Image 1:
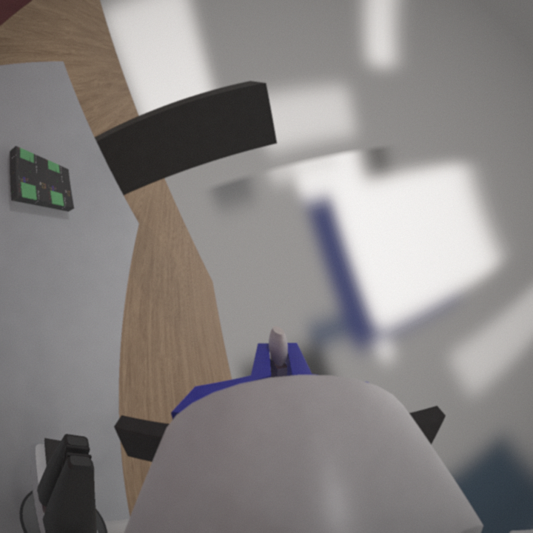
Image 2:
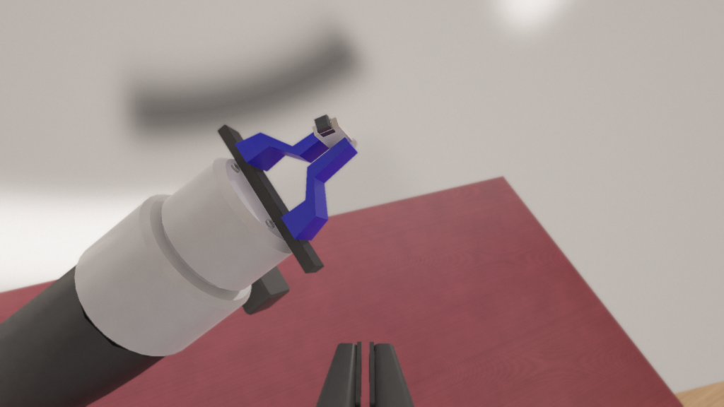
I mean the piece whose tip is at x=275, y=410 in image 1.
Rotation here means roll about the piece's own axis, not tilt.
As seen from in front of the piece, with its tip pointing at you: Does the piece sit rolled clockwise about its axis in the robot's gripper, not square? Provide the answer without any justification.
yes
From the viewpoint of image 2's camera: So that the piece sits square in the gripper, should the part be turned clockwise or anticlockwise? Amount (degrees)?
anticlockwise, 18 deg
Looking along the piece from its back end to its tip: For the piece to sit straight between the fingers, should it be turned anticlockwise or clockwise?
clockwise
